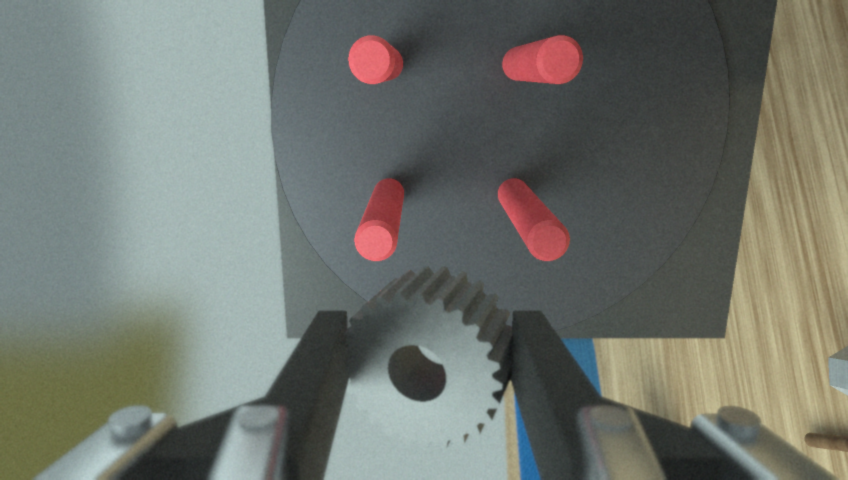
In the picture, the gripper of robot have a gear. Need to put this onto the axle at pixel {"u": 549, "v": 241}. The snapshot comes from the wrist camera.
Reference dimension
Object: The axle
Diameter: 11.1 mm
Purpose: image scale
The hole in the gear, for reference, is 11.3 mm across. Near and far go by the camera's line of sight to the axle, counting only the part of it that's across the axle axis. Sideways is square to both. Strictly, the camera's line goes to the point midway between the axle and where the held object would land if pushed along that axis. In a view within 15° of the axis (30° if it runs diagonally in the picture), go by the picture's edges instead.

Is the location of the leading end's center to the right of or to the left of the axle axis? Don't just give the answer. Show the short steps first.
Leading end at (442, 339), axle at (549, 241)
Gap along the axis ≈ 37.2 mm
Pushed straight on, it lands at (437, 277)
Its miss has a component of 117.4 px left
Scale that way ≈ 3.87 px/mm
Offset = 117.4 / 3.87 = 30.3 mm
Final answer: Left

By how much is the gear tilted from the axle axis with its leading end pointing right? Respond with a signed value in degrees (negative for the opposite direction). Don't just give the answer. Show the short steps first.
Leading end at (442, 339)
10 mm back along its center line: (425, 361)
If it were straight, that would be at (443, 362)
The difference has a component of 17.1 px left
At about 5.31 px/mm, that's 17.1 / 5.31 = 3.2 mm
Its back end leans asin(3.2 / 10) = 19° that way, so its leading end points right
Final answer: 19
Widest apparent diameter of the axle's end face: 34 px
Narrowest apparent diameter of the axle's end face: 31 px
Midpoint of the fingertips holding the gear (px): (429, 345)
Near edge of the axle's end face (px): (544, 226)
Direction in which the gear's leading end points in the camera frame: [0.34, -0.28, 0.90]
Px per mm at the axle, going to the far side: 3.7
